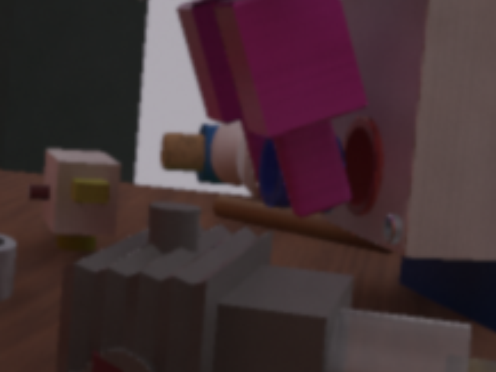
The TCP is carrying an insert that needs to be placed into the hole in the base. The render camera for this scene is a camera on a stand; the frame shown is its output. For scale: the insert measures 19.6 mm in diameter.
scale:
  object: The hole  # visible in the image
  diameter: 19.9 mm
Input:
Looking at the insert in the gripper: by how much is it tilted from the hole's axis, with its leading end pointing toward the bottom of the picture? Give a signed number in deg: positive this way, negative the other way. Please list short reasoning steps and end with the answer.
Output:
Leading end at (329, 173)
10 mm back along its center line: (291, 169)
If it were straight, that would be at (291, 171)
The difference has a component of 1.5 px toward the top of the picture
At about 4.05 px/mm, that's 1.5 / 4.05 = 0.4 mm
Its back end leans asin(0.4 / 10) = 2° that way, so its leading end points toward the bottom of the picture
Final answer: 2
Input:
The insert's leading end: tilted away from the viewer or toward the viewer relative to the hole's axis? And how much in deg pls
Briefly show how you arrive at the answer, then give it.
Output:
If it were straight, the insert would be seen about 69° from end-on
It's seen about 68° from end-on
Its back end leans 69 - 68 = 1° toward the viewer, so its leading end points away from the viewer
Final answer: 1° away
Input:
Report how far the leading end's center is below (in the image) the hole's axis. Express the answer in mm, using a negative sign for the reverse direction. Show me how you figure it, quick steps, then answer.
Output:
Leading end at (329, 173), hole at (357, 165)
Gap along the axis ≈ 6.4 mm
Pushed straight in, it lands at (353, 174)
Its miss has a component of 8.6 px toward the bottom of the picture
Scale that way ≈ 4.01 px/mm
Offset = 8.6 / 4.01 = 2.1 mm
Final answer: 2.1
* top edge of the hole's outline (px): (359, 126)
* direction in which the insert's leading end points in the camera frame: [0.96, 0.09, 0.25]
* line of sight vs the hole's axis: 67°
